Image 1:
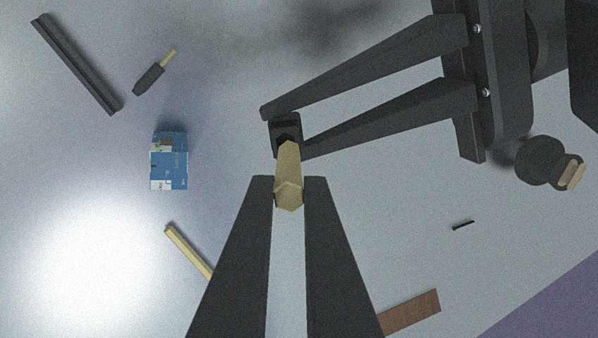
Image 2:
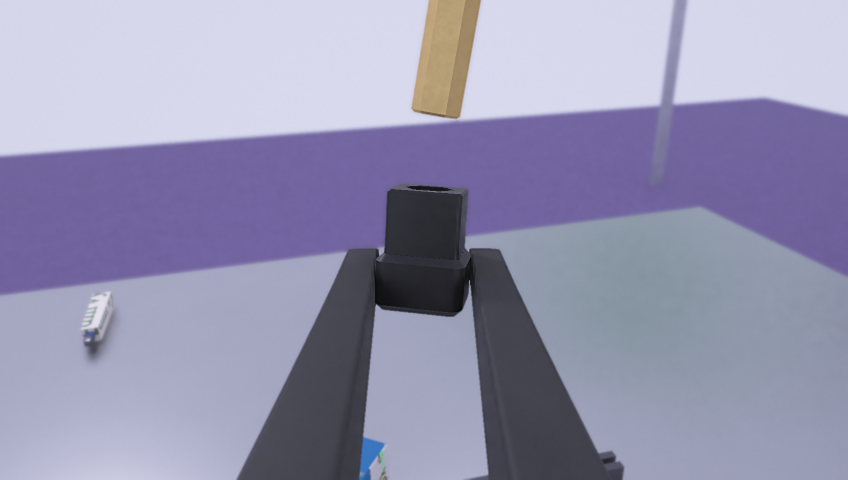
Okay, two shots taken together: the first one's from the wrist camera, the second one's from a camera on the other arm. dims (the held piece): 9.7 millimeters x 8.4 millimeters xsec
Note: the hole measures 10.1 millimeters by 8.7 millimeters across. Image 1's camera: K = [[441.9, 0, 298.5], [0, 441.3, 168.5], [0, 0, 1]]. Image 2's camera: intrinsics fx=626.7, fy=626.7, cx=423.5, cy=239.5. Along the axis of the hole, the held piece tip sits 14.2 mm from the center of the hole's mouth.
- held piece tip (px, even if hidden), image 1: [289, 150]
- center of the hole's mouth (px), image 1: [285, 142]
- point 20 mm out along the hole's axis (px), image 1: [285, 156]
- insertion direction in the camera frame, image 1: [-0.02, -0.35, 0.94]
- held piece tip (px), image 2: [434, 115]
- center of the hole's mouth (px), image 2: [429, 188]
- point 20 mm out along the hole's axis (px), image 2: [435, 85]
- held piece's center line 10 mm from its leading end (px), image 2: [444, 62]
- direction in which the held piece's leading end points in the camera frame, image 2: [-0.17, 0.96, 0.22]
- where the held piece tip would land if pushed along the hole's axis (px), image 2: [430, 189]
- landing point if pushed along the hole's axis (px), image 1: [289, 141]
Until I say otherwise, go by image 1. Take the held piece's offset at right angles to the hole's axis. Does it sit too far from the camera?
No.
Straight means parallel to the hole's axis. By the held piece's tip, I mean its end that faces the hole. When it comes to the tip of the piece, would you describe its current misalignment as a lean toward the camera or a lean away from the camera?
Away
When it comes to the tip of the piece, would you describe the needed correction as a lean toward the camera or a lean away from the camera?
Toward
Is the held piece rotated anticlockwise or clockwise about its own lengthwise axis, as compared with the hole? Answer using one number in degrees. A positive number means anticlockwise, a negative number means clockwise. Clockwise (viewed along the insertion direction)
2
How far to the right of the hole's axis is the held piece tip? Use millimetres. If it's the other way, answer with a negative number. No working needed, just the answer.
2
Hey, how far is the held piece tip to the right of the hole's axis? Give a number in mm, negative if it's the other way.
2
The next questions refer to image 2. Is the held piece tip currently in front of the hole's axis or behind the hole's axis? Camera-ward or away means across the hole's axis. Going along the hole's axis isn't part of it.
in front
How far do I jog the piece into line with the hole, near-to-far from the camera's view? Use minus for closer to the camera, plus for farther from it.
+2 mm
